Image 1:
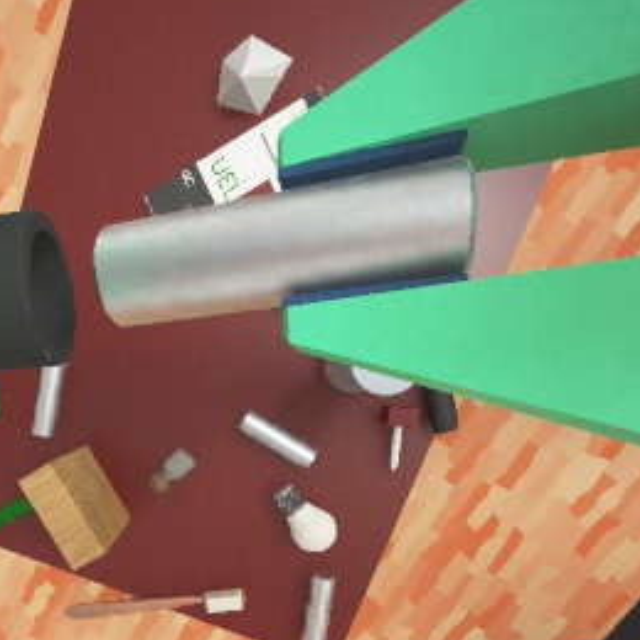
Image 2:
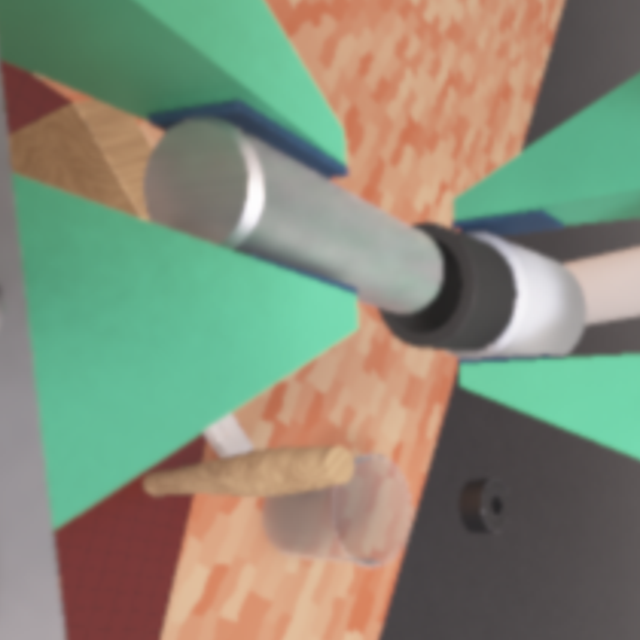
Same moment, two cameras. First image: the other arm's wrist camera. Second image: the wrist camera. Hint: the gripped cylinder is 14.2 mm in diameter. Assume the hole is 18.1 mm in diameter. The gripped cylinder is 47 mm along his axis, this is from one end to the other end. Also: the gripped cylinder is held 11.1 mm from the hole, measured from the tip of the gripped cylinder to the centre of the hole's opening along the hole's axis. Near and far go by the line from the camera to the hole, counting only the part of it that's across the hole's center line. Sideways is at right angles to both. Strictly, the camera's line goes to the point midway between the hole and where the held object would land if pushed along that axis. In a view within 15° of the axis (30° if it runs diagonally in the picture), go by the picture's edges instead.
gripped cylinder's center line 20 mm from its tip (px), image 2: (341, 245)
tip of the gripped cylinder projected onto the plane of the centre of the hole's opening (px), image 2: (443, 280)
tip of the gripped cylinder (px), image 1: (112, 278)

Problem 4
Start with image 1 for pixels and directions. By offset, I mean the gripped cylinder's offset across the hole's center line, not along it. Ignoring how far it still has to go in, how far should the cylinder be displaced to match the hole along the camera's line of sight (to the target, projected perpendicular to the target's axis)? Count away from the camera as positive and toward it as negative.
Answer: +4.7 mm

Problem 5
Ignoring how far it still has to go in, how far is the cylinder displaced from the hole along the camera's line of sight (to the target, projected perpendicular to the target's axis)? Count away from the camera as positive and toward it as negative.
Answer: -4.7 mm
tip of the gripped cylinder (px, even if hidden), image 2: (405, 271)
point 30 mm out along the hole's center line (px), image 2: (298, 257)
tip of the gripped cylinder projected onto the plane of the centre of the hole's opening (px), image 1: (42, 285)
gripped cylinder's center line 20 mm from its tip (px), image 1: (245, 257)
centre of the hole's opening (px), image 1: (53, 290)

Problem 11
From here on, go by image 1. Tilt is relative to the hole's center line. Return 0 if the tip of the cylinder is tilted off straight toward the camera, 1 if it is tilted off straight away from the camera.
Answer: 1

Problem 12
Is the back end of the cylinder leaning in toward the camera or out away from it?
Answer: toward
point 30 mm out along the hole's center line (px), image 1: (240, 271)
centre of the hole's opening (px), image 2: (422, 285)

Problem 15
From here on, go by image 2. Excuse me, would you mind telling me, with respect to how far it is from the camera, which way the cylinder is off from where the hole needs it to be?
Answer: Too near the camera

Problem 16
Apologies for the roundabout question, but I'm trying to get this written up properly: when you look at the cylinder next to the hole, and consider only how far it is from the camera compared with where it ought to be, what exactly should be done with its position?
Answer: Move it farther from the camera
